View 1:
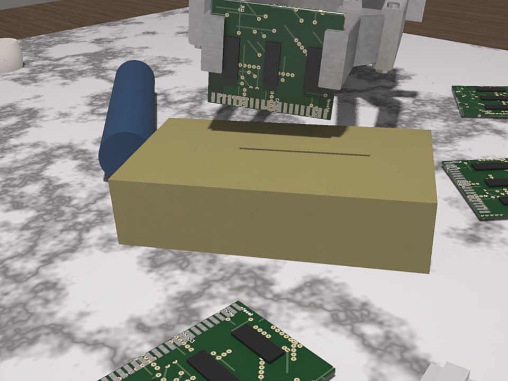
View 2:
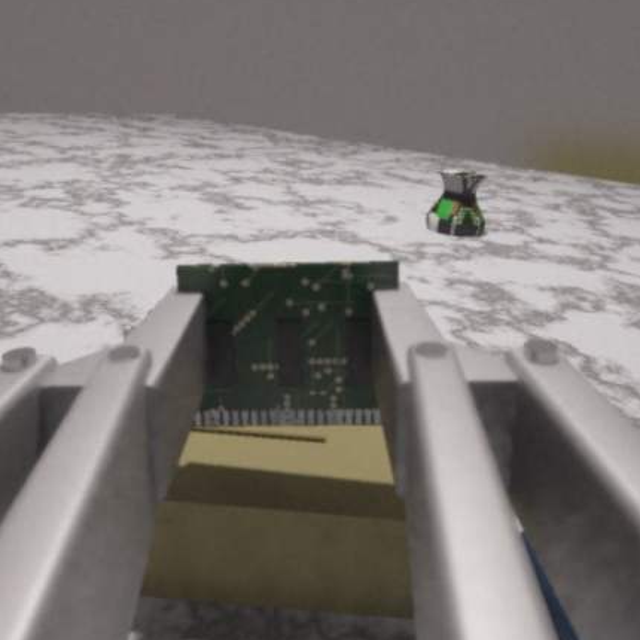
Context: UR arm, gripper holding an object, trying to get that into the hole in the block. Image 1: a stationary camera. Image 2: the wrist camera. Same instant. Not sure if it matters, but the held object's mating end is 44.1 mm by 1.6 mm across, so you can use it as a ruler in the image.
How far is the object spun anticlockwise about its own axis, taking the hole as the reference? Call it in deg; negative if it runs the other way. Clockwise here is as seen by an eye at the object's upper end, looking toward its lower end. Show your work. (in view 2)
Across its lower end, its midline runs from (191, 425) to (394, 423)
Matched to the hole, that would run from (191, 425) to (394, 423)
So it's rolled about 0°
=> 0
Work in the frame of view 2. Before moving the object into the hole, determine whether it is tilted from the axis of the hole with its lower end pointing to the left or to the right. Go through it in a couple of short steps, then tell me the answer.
Lower end at (292, 424)
30 mm back along its center line: (288, 292)
If it were straight, that would be at (304, 293)
The difference has a component of 16.4 px to the left
At about 5.0 px/mm, that's 16.4 / 5.0 = 3.3 mm
Its upper end leans asin(3.3 / 30) = 6° that way, so its lower end points to the right
=> right
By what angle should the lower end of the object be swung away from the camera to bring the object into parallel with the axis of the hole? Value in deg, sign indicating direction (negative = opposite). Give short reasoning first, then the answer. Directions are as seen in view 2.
If it were straight, the object would be seen about 58° from end-on
It's seen about 58° from end-on
Its upper end leans 58 - 58 = 0°
=> 0
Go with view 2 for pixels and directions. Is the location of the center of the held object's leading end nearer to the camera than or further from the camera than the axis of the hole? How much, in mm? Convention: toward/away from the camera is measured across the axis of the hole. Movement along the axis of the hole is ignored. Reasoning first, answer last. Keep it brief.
View 2: lower end at (292, 424), hole at (231, 431)
View 1: lower end at (268, 110), hole at (303, 151)
Let g be the gap along the axis, d the offset away from view 2's camera, and s the offset to the right in view 2
s ≈ 13.5 mm
In view 2 it looks 1.9 mm out along the axis: 0.84 g + 0.55 d - 0.03 s = 1.9
In view 1 it looks 14.2 mm out along the axis: 0.92 g - 0.4 d + 0.04 s = 14.2
Solving: g = 10.0 mm, d = -11.1 mm
=> 11.1 mm nearer
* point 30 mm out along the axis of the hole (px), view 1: (303, 63)
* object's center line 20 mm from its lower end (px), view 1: (273, 54)
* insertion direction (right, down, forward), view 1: [0.04, 0.89, 0.46]
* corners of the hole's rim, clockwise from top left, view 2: (138, 421), (325, 437), (325, 442), (136, 426)
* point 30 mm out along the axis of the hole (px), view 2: (238, 313)
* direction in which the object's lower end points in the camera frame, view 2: [0.02, 0.96, 0.28]
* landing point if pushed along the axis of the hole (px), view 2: (288, 464)
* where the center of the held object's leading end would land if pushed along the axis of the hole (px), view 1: (269, 137)
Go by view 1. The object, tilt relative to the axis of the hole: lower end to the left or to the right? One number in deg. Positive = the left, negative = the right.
+6
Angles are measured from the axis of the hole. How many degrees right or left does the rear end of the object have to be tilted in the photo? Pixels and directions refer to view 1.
6° left.
